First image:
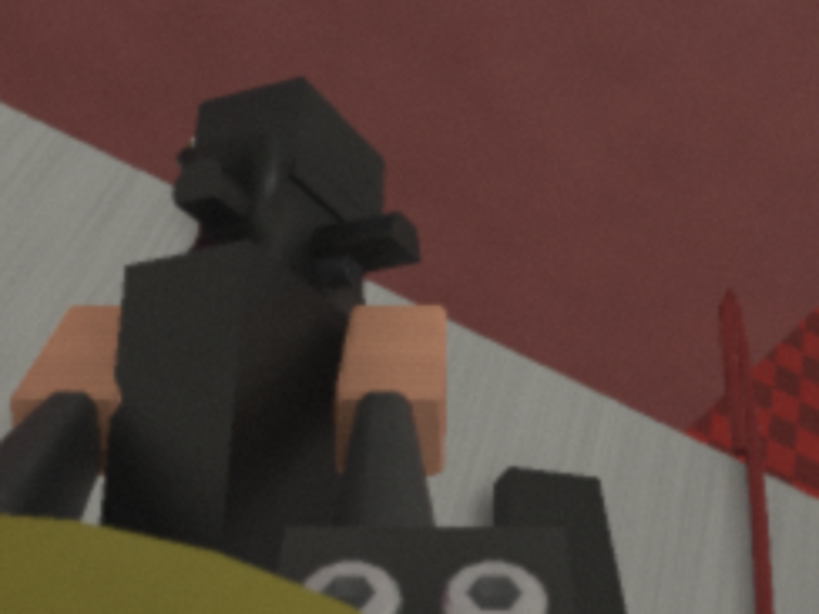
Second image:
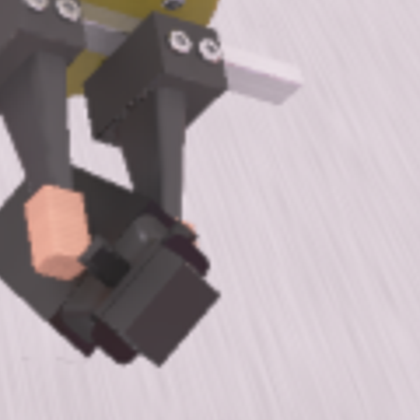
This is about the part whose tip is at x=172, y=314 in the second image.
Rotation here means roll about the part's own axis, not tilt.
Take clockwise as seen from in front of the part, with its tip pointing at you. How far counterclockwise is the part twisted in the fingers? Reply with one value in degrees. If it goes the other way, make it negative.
-24
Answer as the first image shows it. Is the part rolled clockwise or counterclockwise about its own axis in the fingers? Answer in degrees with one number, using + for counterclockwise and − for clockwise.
24
